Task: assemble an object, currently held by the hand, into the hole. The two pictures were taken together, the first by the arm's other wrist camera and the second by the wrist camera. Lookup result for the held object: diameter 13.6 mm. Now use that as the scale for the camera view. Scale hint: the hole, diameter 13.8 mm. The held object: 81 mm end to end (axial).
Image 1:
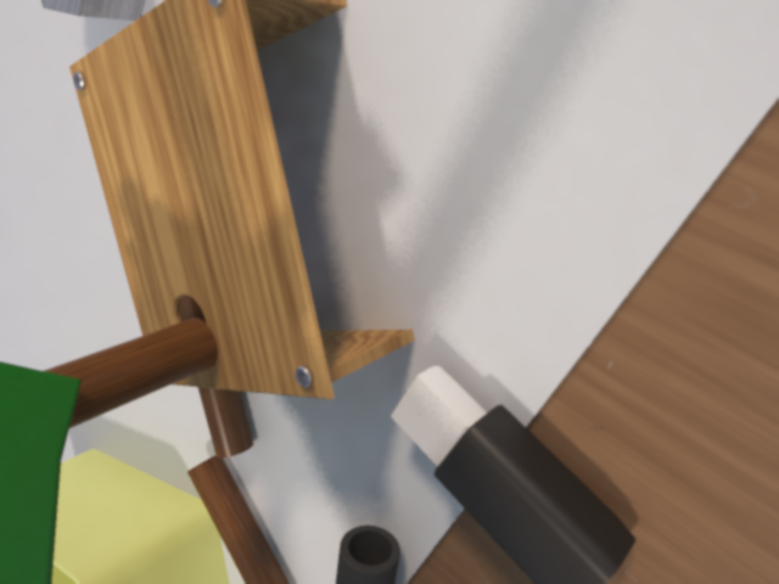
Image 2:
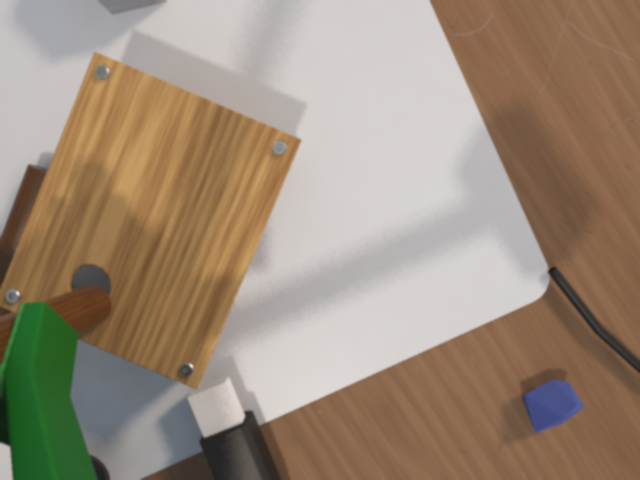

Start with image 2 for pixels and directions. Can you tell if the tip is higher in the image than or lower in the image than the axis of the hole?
Lower
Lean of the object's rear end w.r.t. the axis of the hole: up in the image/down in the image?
Down
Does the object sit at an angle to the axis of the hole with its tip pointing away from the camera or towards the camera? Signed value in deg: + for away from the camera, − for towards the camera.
1
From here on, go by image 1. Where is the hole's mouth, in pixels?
[190, 321]
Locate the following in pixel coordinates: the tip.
[201, 343]
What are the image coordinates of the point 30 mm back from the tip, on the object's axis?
[88, 387]
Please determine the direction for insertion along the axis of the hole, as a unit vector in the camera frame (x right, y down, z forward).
[0.62, -0.25, 0.74]
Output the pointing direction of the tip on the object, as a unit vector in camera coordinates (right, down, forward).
[0.60, -0.26, 0.76]
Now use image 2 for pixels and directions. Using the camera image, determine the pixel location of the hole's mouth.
[89, 285]
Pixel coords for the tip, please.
[91, 305]
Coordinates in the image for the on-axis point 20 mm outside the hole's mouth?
[57, 295]
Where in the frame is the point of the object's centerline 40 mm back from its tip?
[22, 336]
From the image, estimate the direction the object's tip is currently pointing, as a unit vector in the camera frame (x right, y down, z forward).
[-0.01, -0.07, 1.00]
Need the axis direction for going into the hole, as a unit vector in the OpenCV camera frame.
[0.01, -0.05, 1.00]
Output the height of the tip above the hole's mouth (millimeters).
0.4 mm
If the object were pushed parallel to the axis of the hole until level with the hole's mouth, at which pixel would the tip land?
[91, 305]
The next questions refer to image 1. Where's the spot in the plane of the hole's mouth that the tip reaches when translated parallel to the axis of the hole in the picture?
[202, 342]
